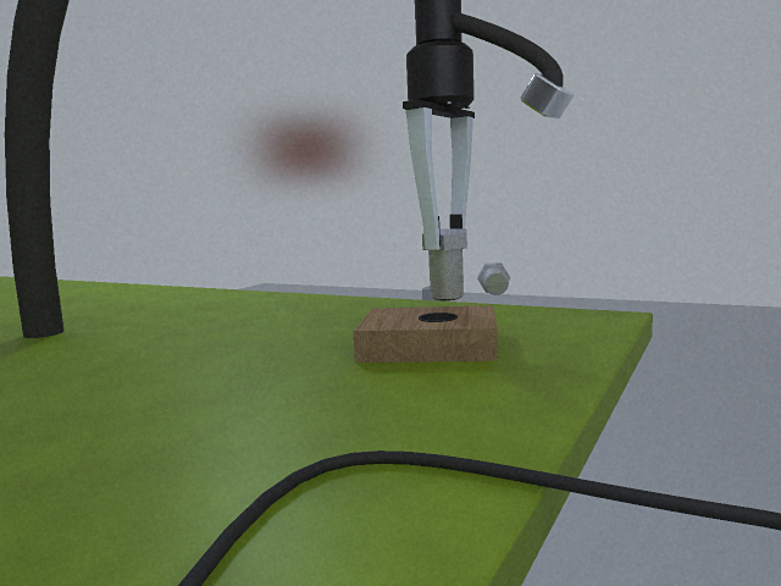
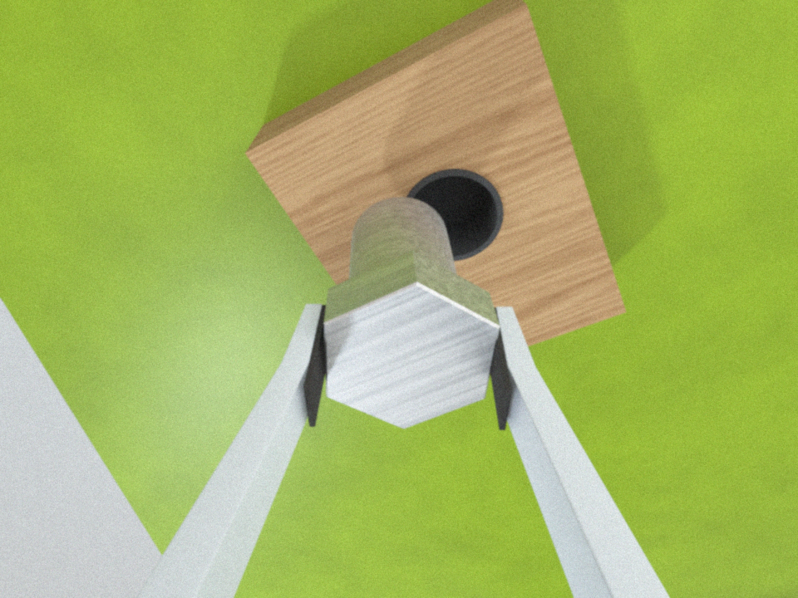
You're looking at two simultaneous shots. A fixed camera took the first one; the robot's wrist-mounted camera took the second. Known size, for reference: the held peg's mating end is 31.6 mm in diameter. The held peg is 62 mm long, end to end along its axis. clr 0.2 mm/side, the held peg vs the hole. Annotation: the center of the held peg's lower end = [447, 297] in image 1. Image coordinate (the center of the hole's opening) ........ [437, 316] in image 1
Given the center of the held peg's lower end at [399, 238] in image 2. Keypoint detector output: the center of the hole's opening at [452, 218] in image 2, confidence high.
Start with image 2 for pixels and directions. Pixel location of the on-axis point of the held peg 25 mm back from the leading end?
[402, 279]

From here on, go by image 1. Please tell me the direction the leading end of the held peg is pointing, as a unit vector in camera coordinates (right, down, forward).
[0.06, 0.97, 0.24]

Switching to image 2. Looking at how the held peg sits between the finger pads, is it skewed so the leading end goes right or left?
Left

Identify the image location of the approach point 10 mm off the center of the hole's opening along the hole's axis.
[454, 232]

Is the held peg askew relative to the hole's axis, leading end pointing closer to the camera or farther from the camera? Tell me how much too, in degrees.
1° farther

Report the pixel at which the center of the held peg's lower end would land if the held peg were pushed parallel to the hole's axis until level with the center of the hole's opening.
[399, 217]

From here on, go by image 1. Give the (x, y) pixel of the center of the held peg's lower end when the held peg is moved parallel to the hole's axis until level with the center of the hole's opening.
[447, 312]

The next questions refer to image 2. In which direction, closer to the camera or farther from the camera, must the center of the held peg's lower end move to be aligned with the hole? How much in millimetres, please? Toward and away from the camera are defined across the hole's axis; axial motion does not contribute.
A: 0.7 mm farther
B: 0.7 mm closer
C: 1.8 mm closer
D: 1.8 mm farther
D

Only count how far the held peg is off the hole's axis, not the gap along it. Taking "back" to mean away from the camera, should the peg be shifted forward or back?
back

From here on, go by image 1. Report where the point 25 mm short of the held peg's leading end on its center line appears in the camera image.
[446, 271]

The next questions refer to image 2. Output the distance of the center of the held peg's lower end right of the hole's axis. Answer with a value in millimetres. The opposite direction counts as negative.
-18.5

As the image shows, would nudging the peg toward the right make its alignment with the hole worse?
No

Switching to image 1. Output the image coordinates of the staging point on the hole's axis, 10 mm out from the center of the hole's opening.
[437, 306]

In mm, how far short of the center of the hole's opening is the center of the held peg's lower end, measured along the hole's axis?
14.8 mm
